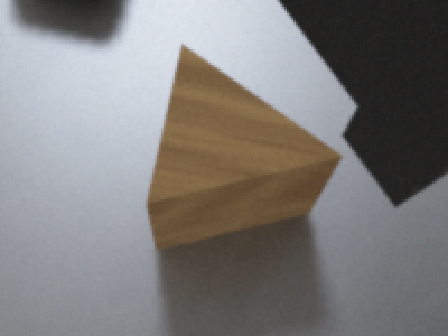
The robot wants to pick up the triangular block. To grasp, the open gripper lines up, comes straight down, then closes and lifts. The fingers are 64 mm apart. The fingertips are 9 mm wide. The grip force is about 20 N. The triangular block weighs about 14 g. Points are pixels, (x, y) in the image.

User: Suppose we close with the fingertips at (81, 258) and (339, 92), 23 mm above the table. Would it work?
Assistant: Yes
